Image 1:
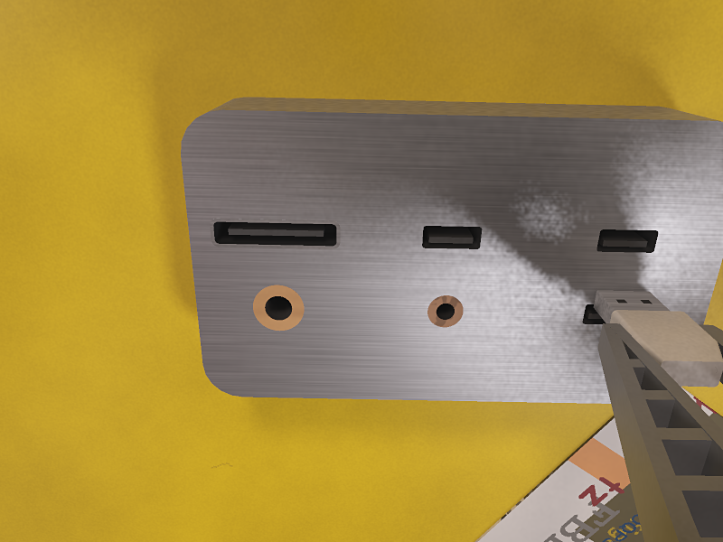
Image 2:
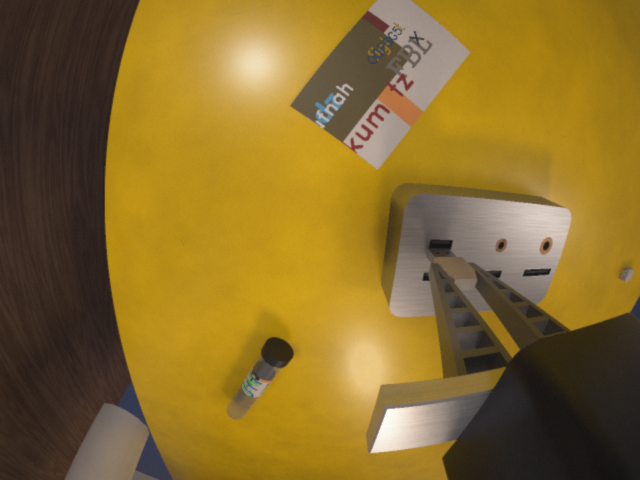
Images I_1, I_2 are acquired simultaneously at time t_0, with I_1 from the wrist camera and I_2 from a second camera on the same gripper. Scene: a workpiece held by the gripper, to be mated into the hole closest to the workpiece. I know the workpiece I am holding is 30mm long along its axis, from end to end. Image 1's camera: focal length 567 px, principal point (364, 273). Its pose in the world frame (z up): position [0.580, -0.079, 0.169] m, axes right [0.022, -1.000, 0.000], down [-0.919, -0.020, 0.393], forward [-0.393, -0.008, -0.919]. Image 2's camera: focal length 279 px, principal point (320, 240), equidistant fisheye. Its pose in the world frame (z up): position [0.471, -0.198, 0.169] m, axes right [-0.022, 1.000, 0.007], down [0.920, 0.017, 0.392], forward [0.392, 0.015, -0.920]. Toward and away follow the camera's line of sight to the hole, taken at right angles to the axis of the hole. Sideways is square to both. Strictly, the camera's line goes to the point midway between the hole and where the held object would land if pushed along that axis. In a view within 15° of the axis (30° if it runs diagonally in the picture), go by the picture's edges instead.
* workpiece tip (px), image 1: (621, 299)
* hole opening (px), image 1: (611, 314)
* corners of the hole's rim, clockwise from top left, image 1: (585, 304), (641, 305), (636, 325), (582, 324)
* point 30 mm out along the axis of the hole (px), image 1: (678, 391)
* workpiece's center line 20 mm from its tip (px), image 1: (662, 344)
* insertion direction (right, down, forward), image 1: [0.00, -0.39, 0.92]
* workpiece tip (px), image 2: (437, 252)
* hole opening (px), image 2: (441, 244)
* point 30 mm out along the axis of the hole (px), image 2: (468, 275)
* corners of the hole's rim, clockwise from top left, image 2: (430, 239), (453, 240), (451, 249), (428, 249)
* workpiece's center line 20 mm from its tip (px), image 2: (454, 272)
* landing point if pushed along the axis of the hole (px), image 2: (437, 252)
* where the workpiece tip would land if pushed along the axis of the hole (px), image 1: (620, 299)

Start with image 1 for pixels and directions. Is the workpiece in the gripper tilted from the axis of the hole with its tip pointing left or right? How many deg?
1° right

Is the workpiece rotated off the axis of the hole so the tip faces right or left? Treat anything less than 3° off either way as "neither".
neither

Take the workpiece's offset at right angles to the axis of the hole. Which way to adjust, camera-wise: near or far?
Far.

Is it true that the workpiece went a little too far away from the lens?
No

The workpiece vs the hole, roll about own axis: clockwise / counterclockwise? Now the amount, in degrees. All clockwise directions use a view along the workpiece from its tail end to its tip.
0°
